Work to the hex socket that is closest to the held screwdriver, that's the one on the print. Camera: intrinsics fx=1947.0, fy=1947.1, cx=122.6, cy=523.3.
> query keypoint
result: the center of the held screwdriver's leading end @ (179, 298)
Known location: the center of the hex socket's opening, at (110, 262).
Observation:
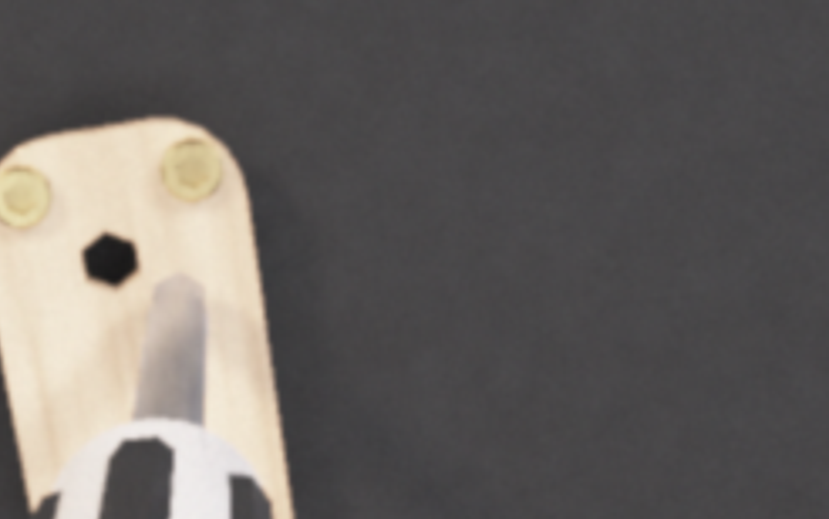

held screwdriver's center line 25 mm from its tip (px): (174, 355)
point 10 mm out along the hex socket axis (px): (108, 286)
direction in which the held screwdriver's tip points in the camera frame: [0.05, -0.33, 0.94]
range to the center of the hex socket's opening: 22.1 cm
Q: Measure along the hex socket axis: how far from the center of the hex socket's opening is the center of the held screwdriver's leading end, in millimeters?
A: Can't tell exactly from nearly end-on: roughly 0 to 10 mm. A side view would settle it.
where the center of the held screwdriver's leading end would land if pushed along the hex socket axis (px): (179, 289)
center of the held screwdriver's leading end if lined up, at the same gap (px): (109, 271)
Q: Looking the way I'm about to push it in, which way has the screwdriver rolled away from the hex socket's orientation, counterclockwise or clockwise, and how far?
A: Clockwise, 9.7°.
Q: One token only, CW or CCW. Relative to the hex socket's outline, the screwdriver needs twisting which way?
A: CCW
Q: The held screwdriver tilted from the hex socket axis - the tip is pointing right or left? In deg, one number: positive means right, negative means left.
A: 1.8
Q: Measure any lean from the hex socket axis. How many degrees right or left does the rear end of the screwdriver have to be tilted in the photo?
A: 1.8° right.
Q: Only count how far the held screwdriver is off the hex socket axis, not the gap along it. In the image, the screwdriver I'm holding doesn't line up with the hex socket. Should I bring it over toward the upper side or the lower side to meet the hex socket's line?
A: upper
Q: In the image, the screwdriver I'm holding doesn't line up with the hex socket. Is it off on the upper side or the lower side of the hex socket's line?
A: lower
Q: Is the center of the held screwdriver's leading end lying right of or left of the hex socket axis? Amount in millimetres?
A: 7.8 mm right
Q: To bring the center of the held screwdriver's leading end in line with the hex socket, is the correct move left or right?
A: left
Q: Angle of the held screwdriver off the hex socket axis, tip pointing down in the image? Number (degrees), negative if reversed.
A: 2.6
